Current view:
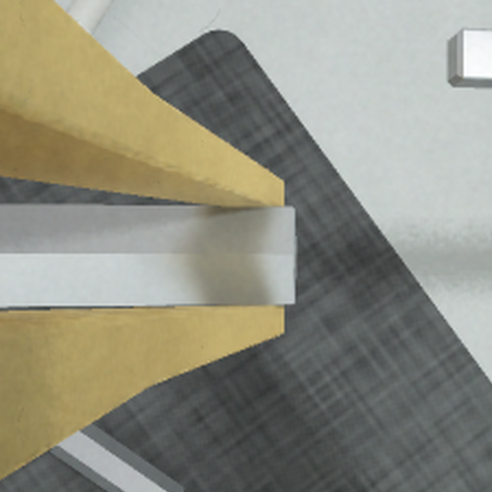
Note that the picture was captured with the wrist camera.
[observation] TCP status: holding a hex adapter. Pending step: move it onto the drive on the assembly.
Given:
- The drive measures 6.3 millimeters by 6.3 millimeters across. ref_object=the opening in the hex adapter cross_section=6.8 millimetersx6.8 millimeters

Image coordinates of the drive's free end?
(452, 57)
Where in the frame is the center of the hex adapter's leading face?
(294, 256)
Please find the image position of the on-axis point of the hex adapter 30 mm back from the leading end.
(40, 256)
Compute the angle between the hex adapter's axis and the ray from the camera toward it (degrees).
88 degrees
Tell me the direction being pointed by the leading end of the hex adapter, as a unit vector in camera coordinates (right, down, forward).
[0.98, 0.00, 0.21]
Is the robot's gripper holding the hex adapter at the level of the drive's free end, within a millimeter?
no
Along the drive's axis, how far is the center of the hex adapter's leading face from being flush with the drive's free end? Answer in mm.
19 mm
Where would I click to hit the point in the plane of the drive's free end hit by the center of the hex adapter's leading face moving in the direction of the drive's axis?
(438, 257)
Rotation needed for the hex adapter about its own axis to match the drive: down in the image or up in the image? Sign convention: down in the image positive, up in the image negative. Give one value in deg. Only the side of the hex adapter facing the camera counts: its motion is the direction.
+31
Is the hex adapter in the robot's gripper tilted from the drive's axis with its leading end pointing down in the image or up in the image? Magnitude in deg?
up, 1 degree
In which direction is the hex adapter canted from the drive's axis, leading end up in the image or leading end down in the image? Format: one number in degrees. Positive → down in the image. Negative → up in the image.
-1
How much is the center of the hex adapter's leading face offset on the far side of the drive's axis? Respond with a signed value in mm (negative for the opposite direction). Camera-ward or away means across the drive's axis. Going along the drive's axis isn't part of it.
+5
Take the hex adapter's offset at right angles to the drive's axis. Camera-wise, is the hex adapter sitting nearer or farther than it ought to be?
farther
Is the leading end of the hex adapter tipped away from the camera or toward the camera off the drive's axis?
toward
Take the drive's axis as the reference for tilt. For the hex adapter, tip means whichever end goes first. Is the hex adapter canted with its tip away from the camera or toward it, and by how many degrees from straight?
Tip toward the camera, 4°
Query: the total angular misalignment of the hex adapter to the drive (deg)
4 degrees
